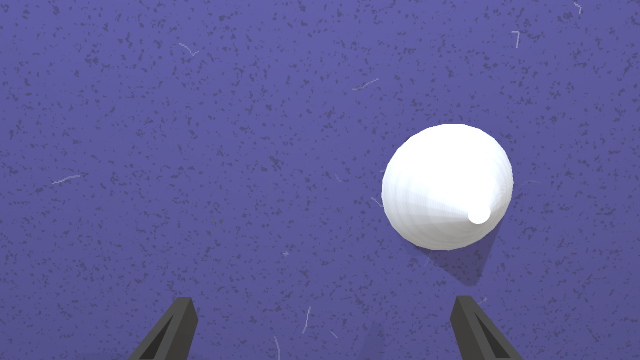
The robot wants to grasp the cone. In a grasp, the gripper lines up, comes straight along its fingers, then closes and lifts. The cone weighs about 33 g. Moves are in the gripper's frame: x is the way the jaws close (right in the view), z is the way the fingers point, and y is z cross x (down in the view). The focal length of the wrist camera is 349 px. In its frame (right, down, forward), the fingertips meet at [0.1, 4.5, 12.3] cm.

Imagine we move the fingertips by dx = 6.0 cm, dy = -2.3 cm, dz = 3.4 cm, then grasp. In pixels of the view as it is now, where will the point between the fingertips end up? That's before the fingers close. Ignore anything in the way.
[472, 196]

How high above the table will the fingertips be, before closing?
2.3 cm

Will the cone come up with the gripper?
No

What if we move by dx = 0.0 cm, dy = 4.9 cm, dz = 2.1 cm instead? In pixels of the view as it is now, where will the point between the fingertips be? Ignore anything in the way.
[323, 336]
